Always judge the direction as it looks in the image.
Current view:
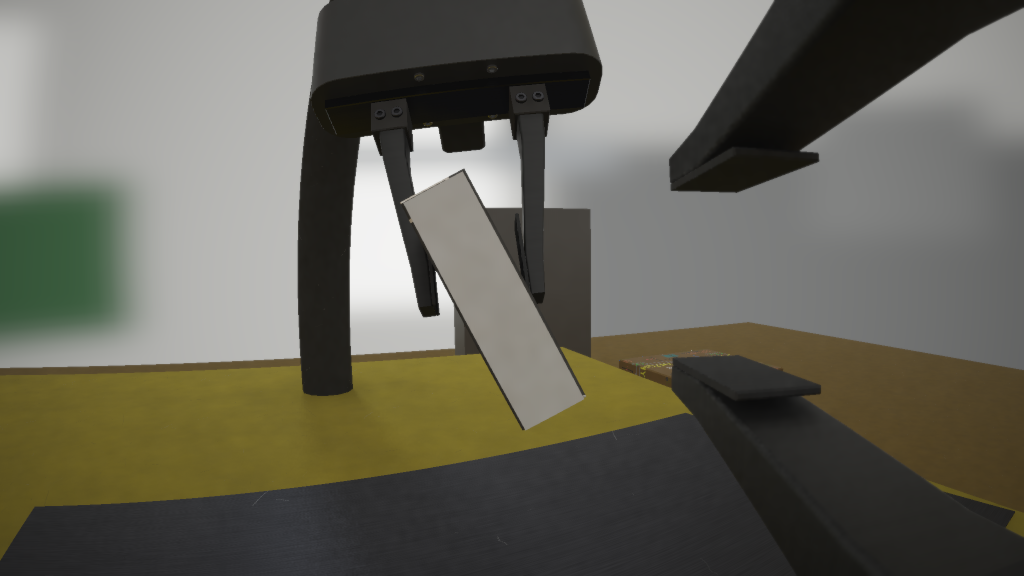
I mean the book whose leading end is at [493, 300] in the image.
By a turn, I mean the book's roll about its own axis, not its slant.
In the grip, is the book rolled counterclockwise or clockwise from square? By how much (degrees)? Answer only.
21 deg counterclockwise
